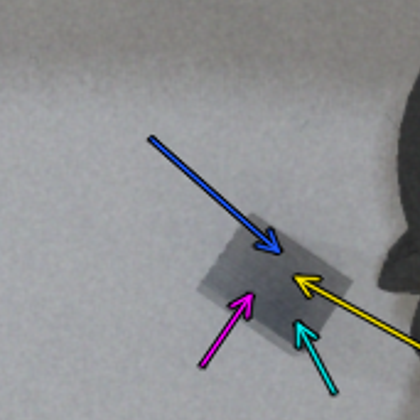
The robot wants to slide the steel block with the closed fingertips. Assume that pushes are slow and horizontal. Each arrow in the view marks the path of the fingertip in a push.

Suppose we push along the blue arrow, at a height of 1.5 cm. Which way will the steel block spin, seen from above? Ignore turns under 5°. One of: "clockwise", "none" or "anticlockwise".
clockwise
